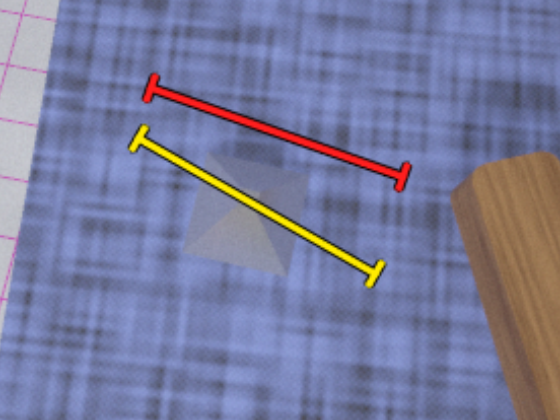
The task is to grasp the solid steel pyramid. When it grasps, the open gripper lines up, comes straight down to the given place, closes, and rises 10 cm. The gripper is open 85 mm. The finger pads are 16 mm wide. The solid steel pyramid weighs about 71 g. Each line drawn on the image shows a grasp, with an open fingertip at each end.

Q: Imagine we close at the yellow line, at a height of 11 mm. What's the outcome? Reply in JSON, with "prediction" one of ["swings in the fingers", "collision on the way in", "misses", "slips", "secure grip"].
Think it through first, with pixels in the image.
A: Open fingertips: (138, 138) and (375, 273)
Way in: clear.
The fingers overlap it by 8 mm from their tips.
They meet a corner or a slope.
That's too steep for friction to hold.
Answer: {"prediction": "slips"}
